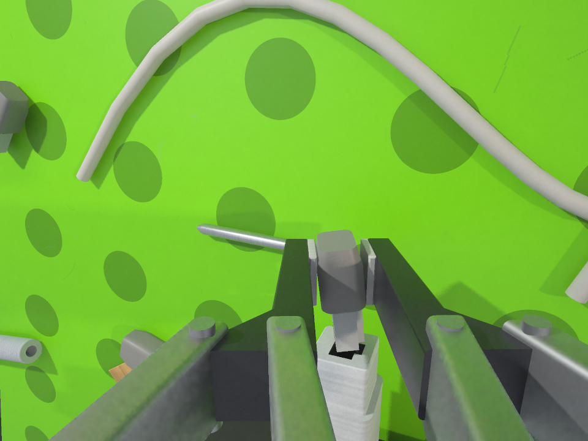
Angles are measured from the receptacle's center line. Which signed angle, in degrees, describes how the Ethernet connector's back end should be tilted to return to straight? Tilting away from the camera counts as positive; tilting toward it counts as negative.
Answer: +5.2°

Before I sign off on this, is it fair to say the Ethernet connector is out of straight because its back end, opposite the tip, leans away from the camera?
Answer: No

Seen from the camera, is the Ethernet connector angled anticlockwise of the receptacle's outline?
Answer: Yes

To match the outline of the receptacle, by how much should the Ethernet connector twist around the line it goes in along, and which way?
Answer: Clockwise, 22.1°.

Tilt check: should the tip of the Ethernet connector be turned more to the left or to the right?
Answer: left

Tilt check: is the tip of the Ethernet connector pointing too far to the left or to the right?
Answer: right

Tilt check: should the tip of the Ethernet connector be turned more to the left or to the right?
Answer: left
